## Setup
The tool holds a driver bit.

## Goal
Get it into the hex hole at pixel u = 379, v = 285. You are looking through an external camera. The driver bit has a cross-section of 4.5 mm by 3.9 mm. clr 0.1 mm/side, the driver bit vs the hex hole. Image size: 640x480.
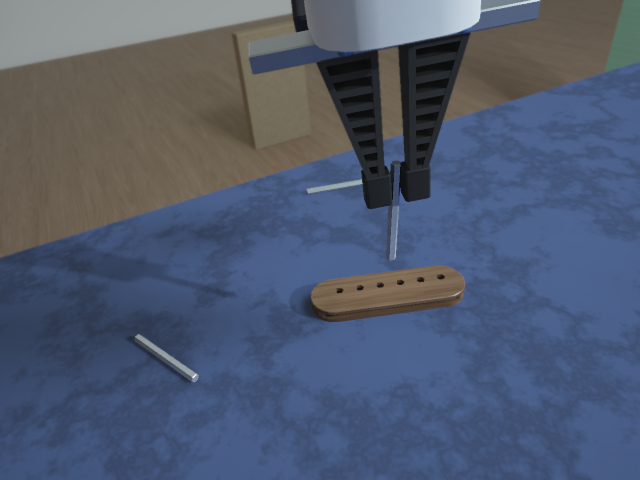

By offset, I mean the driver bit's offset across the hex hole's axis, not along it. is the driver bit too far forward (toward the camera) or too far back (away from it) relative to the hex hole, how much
too far forward, 26.5 mm
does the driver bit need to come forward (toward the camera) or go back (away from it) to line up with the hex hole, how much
back, 26.5 mm
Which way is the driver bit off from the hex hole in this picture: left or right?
right
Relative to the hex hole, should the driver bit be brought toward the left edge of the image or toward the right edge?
It should be brought toward the left edge.
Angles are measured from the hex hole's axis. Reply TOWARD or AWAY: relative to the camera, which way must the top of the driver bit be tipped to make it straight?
TOWARD
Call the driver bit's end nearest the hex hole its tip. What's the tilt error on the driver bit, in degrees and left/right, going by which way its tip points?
2° left
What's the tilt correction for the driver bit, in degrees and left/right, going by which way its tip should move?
2° right
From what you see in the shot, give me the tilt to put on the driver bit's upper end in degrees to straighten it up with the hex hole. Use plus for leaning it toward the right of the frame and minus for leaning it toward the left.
-2°
